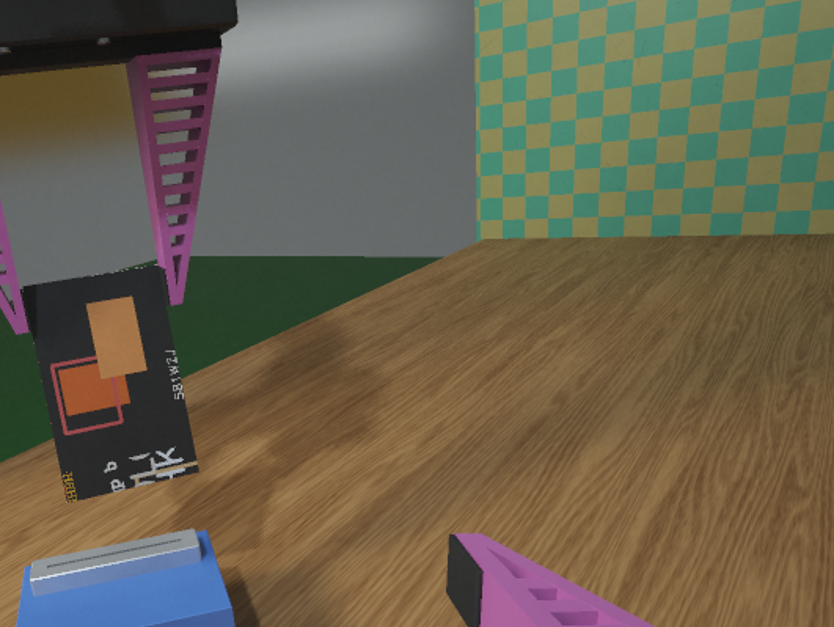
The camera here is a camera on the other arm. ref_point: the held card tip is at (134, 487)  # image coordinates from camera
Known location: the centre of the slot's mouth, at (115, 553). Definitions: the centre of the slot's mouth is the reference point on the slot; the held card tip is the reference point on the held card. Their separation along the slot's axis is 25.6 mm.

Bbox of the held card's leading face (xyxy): [70, 472, 196, 502]
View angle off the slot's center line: 60 degrees
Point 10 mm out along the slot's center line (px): (110, 531)
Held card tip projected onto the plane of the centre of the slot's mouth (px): (144, 542)

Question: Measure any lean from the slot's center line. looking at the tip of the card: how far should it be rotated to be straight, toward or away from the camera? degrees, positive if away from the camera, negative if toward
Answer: +17°

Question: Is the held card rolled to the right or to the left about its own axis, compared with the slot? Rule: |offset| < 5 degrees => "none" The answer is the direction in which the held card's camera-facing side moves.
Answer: Right

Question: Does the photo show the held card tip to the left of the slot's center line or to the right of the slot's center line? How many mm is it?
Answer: Right, 12.5 mm

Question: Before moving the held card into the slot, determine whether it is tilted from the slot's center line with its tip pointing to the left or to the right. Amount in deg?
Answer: Right, 1 degree

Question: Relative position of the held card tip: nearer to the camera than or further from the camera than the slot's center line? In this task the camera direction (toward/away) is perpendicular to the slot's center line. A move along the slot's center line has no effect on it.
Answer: Further

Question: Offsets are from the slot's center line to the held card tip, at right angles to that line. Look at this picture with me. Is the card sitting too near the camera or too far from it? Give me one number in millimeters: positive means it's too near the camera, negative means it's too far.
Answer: -2.9 mm
